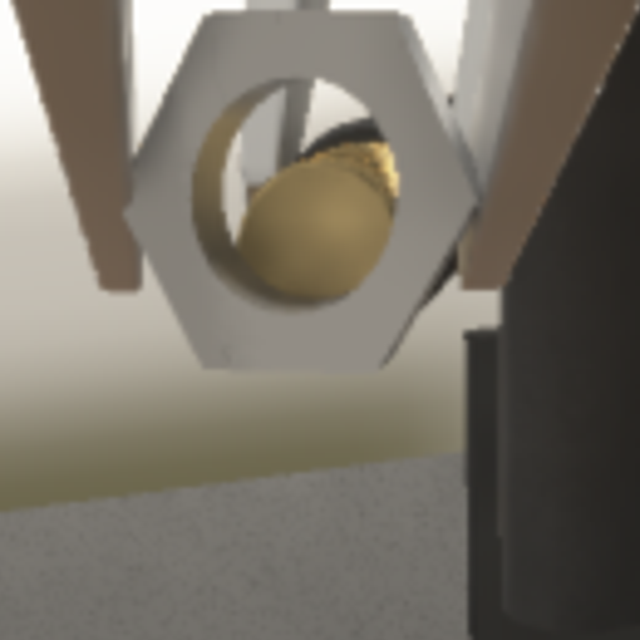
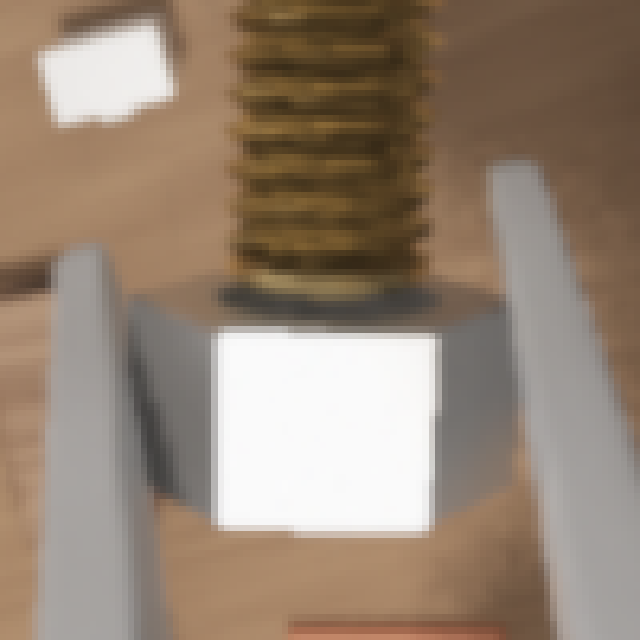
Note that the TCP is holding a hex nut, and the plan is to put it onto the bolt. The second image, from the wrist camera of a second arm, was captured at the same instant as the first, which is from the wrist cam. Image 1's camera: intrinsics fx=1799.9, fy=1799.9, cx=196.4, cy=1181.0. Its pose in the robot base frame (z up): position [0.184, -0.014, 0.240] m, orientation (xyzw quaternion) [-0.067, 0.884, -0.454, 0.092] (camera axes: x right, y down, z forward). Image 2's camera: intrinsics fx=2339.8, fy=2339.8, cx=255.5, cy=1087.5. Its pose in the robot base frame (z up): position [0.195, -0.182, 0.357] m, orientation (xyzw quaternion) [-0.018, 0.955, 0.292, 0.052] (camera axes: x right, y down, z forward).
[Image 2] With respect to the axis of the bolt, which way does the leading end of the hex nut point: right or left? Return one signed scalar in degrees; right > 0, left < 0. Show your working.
Leading end at (326, 297)
10 mm back along its center line: (321, 477)
If it were straight, that would be at (321, 476)
The difference has a component of 0.0 px right
At about 17.35 px/mm, that's 0.0 / 17.35 = 0.0 mm
Its tail end leans asin(0.0 / 10) = 0° that way
Answer: 0
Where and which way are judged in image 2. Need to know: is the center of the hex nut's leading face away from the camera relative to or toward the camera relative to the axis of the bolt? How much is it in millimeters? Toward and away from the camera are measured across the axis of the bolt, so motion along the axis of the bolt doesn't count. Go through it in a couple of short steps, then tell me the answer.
Leading end at (326, 297), bolt at (327, 276)
Gap along the axis ≈ 0.3 mm
Pushed straight on, it lands at (326, 291)
Its miss has a component of 14.4 px toward the camera
Scale that way ≈ 3.63 px/mm
Offset = 14.4 / 3.63 = 4.0 mm
Answer: Toward, 4.0 mm
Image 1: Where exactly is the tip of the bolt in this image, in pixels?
(318, 259)
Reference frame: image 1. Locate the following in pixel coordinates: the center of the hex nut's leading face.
(318, 191)
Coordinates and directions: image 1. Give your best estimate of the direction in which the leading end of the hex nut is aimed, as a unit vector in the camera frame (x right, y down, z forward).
[0.21, -0.51, 0.84]
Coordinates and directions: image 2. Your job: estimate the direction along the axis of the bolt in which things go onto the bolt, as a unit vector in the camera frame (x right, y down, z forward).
[0.01, -0.87, -0.50]
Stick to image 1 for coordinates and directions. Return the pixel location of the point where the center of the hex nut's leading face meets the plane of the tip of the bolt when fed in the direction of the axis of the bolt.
(319, 191)
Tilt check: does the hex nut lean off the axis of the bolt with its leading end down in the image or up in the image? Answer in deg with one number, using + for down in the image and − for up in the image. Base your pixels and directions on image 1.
1
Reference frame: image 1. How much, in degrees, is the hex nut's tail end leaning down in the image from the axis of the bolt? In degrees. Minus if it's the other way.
-1
